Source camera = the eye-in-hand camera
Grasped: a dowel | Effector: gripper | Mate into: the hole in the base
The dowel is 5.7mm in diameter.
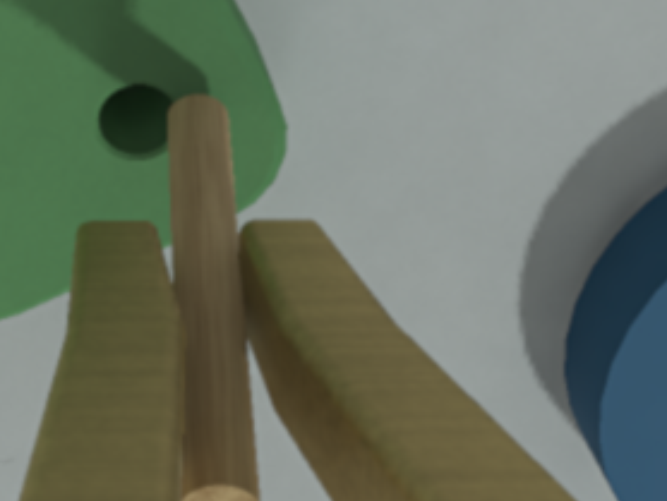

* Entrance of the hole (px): (137, 121)
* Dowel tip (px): (197, 118)
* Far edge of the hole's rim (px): (145, 155)
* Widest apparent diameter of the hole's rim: 80 px
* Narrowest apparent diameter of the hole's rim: 70 px
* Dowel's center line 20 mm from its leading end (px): (206, 266)
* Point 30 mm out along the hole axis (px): (170, 298)
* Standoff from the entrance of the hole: 2.4 mm
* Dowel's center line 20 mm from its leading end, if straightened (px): (227, 230)
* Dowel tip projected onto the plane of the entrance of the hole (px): (194, 107)

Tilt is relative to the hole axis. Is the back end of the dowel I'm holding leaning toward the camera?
No.

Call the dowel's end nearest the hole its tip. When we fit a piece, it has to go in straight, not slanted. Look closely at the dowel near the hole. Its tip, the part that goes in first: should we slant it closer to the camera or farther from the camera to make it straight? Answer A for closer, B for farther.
B

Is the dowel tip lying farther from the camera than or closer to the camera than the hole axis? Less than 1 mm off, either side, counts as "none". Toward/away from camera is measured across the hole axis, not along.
none

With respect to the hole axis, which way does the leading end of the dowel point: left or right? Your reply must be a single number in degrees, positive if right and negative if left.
7

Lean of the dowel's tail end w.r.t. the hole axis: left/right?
Left

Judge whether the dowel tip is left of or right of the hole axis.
Right

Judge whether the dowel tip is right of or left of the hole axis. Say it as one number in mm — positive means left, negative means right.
-5.6
